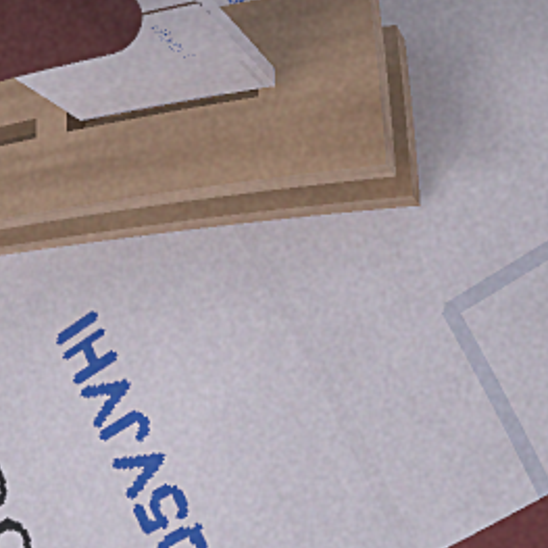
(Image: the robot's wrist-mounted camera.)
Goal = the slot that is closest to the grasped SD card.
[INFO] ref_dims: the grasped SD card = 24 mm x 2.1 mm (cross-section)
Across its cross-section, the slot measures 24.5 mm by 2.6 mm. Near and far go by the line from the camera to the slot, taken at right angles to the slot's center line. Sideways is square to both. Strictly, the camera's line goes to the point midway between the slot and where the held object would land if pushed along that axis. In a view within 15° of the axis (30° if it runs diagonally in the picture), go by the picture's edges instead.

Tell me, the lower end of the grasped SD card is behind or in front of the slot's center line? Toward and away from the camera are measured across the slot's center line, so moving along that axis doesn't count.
in front

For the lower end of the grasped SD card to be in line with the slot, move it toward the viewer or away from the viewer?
away

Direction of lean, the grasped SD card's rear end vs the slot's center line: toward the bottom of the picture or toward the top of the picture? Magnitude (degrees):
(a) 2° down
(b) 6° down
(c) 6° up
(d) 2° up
d
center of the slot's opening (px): (158, 103)
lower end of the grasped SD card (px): (174, 95)
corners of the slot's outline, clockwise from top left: (66, 111), (257, 74), (258, 96), (66, 131)
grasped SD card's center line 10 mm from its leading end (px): (133, 61)
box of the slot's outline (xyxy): [66, 74, 258, 131]
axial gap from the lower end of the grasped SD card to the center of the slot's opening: 2 mm
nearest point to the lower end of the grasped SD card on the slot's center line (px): (151, 99)
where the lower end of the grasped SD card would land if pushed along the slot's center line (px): (181, 99)
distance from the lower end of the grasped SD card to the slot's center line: 3 mm
